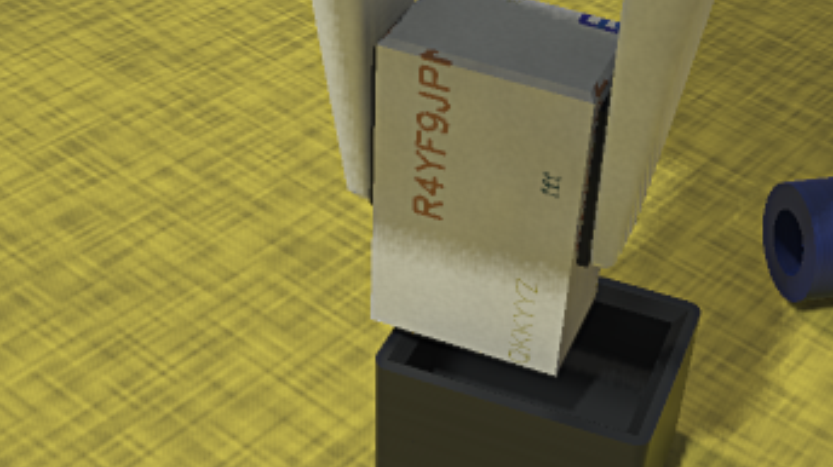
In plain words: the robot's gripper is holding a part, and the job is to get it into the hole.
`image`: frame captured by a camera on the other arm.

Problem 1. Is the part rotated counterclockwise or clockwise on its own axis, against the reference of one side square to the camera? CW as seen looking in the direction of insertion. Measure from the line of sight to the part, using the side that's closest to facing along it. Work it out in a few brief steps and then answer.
Across its bottom, its midline runs from (402, 285) to (569, 336)
Square to the camera, that would run from (396, 302) to (574, 319)
So it's rolled about 17° clockwise
Final answer: clockwise
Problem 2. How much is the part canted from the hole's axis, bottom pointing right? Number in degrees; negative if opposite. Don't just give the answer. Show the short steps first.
Bottom at (485, 310)
30 mm back along its center line: (503, 119)
If it were straight, that would be at (499, 120)
The difference has a component of 3.7 px right
At about 8.55 px/mm, that's 3.7 / 8.55 = 0.4 mm
Its back end leans asin(0.4 / 30) = 1° that way, so its bottom points left
Final answer: -1
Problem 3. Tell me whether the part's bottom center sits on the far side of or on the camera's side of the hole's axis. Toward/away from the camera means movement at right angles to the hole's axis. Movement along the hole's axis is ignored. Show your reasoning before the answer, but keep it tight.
Bottom at (485, 310), hole at (543, 333)
Gap along the axis ≈ 1.5 mm
Pushed straight in, it lands at (484, 319)
Its miss has a component of 8.9 px away from the camera
Scale that way ≈ 5.1 px/mm
Offset = 8.9 / 5.1 = 1.7 mm
Final answer: far side
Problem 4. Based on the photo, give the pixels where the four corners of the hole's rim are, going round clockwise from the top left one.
(467, 254), (674, 313), (628, 423), (404, 355)
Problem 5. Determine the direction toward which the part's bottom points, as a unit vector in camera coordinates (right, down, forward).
[-0.10, 0.75, 0.66]
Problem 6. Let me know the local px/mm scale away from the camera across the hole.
5.1
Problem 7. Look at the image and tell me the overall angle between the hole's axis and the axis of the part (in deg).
1
